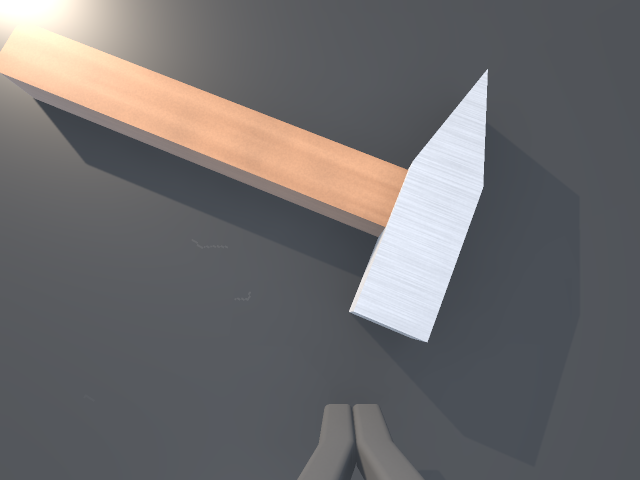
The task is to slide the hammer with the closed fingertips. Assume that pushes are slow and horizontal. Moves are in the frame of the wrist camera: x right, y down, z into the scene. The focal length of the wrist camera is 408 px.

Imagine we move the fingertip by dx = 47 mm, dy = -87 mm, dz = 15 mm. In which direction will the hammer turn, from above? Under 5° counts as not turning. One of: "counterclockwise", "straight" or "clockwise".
counterclockwise

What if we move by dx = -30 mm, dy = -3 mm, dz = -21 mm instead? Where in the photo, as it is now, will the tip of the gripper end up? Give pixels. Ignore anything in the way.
(259, 440)

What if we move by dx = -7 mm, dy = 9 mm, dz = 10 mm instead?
(331, 430)

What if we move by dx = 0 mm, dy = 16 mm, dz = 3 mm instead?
(351, 459)
